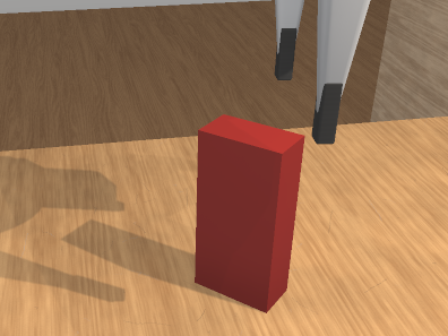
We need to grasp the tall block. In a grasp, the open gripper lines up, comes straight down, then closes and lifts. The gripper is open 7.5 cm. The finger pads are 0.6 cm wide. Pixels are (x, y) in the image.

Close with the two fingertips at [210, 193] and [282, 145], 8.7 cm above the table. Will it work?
Yes.
